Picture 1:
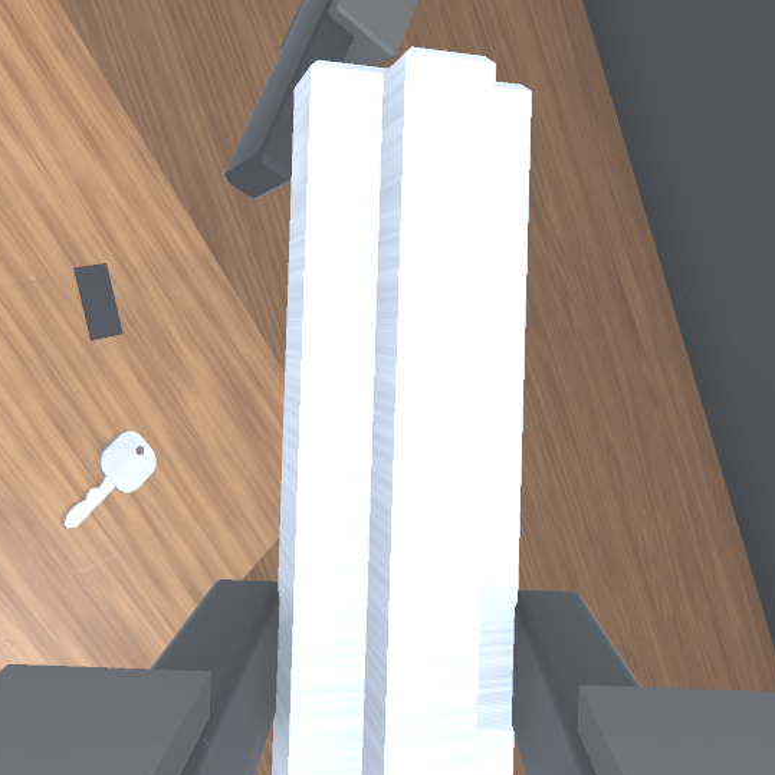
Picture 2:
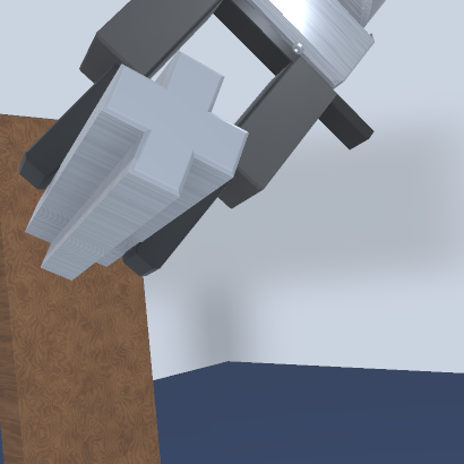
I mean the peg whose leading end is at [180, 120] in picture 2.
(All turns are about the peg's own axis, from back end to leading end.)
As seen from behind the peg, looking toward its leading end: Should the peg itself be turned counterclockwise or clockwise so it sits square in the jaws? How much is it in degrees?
17.8 degrees counterclockwise
